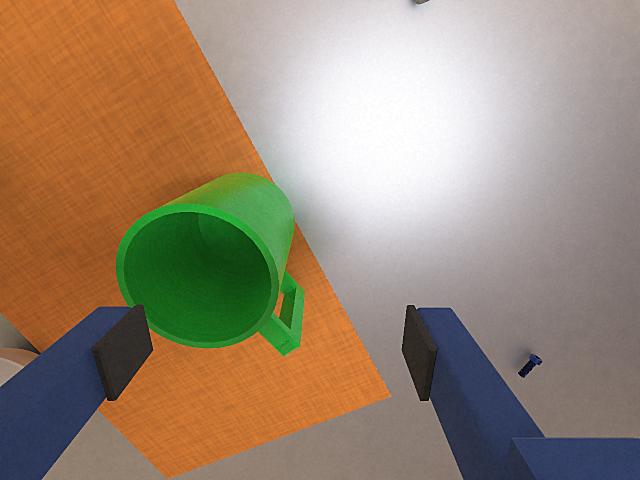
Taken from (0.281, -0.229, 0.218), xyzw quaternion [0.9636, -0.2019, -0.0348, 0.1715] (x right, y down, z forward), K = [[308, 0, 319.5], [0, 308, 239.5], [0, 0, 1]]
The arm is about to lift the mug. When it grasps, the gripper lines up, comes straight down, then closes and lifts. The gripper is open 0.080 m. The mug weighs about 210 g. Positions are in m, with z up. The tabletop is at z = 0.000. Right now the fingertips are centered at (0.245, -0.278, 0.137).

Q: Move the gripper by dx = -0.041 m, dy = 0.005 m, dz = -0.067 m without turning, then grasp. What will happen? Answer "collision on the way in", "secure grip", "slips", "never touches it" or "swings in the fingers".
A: secure grip

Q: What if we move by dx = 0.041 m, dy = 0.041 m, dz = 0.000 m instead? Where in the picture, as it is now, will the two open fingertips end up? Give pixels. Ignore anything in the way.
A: (189, 147) and (504, 148)

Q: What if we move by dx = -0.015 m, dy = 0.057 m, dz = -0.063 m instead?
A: (120, 156) and (297, 156)
